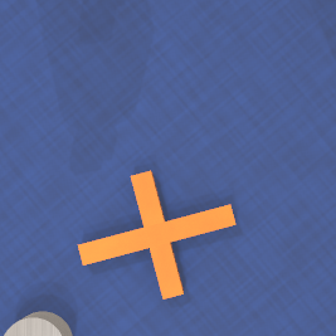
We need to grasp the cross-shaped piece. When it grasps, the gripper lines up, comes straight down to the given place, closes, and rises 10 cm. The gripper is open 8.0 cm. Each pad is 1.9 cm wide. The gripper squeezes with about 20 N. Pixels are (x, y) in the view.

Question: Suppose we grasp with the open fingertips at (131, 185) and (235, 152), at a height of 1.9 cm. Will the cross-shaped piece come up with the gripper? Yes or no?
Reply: No
